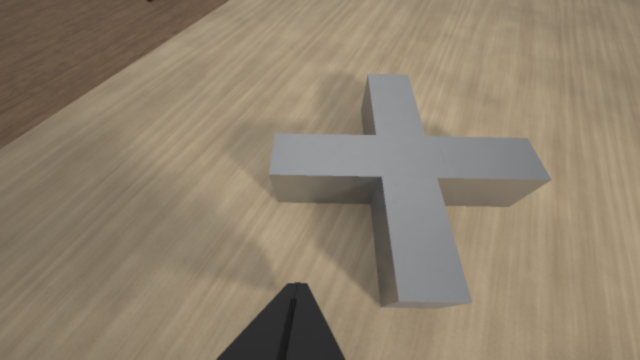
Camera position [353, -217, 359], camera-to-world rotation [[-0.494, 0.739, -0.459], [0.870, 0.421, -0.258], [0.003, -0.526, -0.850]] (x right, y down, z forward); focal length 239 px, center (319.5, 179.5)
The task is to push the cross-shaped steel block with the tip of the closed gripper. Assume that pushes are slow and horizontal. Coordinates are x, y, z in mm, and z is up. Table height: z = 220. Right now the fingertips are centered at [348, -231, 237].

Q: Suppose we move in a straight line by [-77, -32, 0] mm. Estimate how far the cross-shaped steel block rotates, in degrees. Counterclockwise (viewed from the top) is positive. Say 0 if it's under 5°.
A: -20

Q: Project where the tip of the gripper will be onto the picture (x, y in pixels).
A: [320, 156]

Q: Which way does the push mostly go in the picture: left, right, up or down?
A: up
